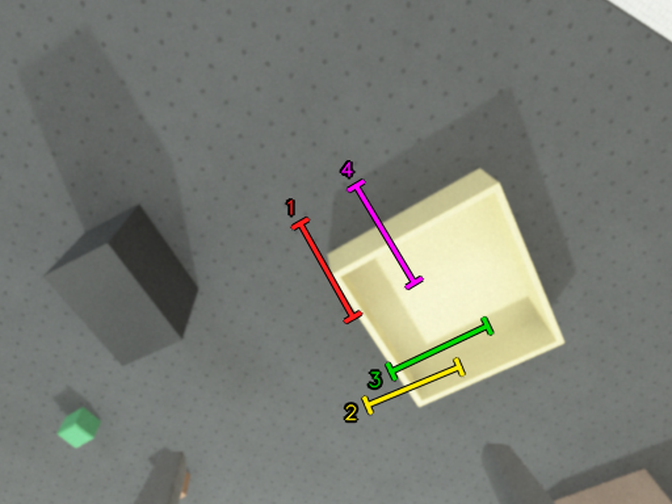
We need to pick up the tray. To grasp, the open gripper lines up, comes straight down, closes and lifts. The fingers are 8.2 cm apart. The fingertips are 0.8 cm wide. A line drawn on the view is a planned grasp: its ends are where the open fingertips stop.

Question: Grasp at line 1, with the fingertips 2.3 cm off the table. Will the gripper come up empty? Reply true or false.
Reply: true
